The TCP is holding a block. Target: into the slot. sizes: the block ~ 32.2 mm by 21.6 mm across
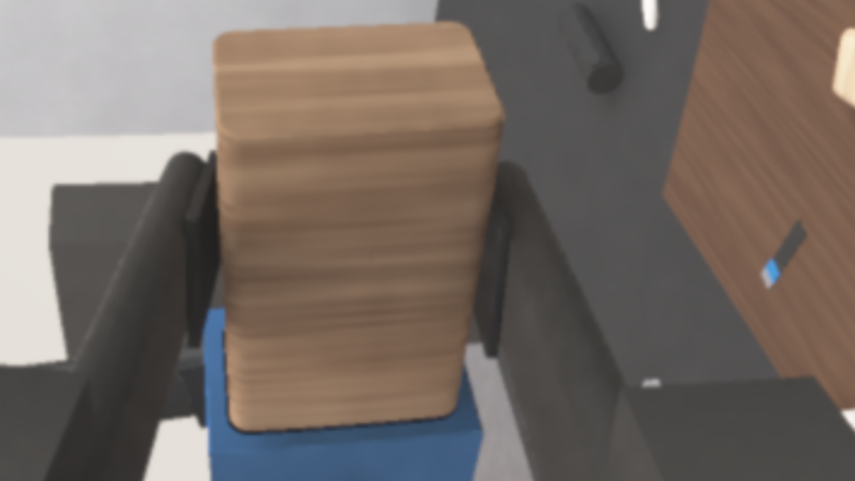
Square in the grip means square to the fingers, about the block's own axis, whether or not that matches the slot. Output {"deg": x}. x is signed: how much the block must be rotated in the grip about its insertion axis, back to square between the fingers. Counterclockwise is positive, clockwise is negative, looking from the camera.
{"deg": -7.6}
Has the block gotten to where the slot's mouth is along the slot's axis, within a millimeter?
yes
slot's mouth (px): [336, 369]
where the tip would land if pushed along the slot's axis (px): [337, 368]
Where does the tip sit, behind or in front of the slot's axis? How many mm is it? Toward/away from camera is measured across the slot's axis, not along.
behind, 0.1 mm
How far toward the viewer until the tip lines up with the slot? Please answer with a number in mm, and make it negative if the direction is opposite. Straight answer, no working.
0.1
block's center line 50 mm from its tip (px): [352, 92]
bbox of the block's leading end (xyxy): [227, 309, 456, 430]
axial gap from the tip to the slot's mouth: 0.2 mm
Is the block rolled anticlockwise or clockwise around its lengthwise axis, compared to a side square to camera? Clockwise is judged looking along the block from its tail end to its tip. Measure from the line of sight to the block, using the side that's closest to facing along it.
anticlockwise
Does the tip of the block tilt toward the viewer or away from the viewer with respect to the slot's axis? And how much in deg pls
0.0 degrees
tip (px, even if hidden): [337, 368]
